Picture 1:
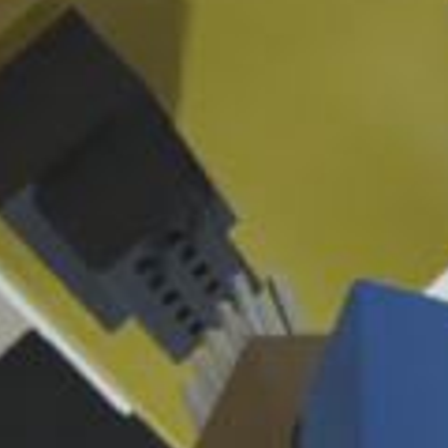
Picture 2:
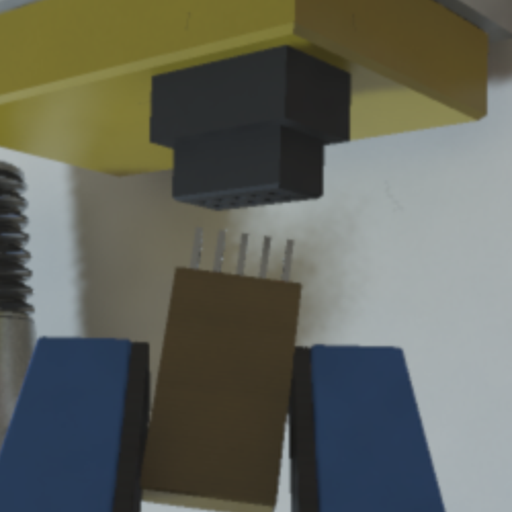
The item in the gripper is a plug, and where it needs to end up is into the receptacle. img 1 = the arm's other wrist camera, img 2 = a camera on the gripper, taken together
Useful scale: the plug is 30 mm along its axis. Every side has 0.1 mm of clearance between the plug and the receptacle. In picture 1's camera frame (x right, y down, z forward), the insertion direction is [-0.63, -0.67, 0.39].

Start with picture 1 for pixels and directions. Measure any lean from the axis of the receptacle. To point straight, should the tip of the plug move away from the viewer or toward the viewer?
toward

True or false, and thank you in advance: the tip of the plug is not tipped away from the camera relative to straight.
False

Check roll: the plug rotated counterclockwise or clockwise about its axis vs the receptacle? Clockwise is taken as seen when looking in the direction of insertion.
clockwise

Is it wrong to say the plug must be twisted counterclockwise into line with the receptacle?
No

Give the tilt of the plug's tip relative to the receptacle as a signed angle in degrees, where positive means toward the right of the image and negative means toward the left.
+17°

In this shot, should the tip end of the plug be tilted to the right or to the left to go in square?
It should be tilted to the left.
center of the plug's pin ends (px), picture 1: [228, 332]
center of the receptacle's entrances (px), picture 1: [186, 283]
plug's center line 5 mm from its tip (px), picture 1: [252, 395]
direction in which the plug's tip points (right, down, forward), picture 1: [-0.34, -0.79, 0.51]
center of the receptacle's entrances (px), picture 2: [246, 200]
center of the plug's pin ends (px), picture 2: [244, 239]
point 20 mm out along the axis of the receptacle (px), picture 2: [240, 378]
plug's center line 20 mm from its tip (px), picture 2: [220, 408]
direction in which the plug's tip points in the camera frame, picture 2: [0.12, -0.91, 0.39]
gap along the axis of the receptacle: 0.0045 m
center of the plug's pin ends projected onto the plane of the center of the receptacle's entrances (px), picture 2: [245, 199]
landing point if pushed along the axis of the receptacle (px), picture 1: [185, 285]
